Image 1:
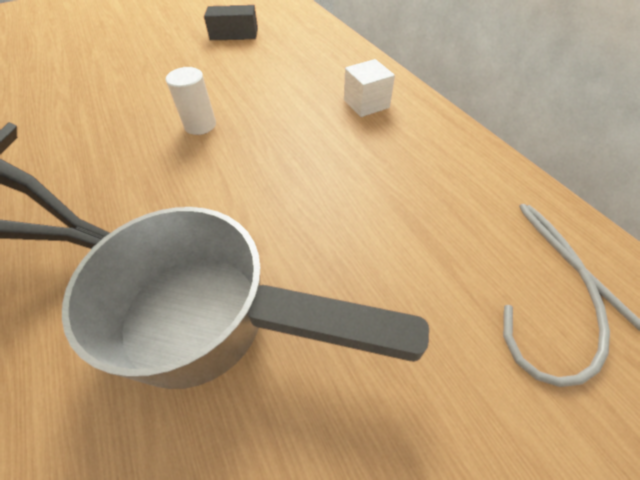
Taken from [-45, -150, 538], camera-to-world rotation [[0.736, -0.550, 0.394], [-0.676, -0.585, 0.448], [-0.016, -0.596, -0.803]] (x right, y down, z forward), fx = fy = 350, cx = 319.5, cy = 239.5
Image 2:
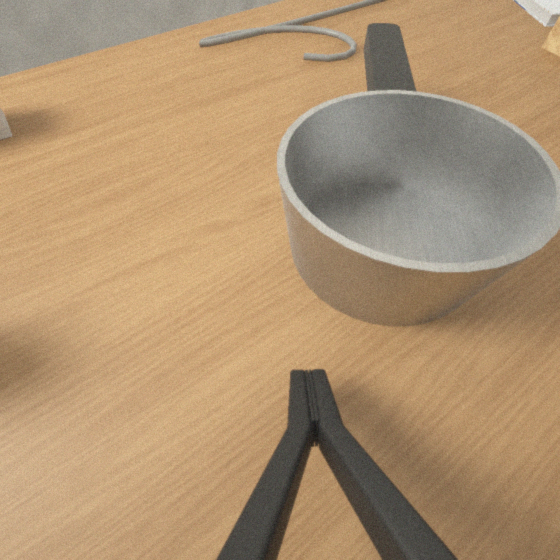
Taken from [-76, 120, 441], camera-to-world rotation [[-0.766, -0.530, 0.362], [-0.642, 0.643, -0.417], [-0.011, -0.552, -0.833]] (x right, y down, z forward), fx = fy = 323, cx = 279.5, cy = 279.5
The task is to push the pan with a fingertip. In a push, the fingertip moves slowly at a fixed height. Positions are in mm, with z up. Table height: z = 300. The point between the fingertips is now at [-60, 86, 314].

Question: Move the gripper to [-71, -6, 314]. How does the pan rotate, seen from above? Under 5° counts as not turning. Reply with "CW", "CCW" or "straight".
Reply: CCW
